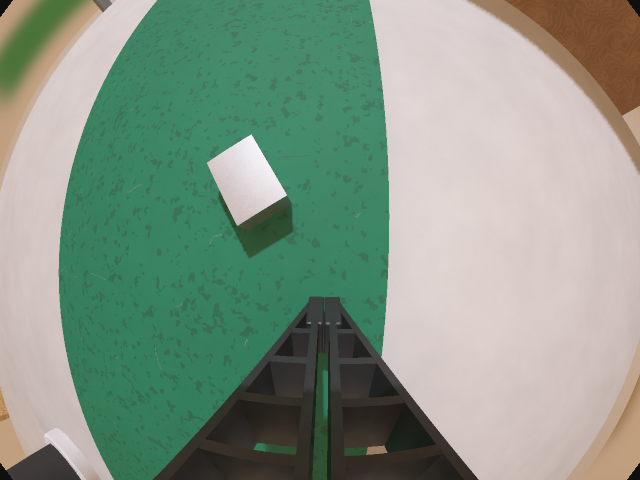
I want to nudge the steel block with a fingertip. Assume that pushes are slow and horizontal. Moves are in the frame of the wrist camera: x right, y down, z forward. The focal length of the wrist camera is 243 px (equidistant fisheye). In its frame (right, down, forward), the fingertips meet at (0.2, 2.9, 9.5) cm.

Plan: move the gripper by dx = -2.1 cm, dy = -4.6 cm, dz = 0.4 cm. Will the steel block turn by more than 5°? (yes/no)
yes

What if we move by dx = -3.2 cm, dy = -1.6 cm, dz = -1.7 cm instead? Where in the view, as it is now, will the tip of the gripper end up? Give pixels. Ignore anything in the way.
(231, 277)

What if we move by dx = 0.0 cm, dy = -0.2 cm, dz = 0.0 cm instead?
(324, 306)

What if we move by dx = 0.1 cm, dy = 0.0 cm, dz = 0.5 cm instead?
(325, 308)
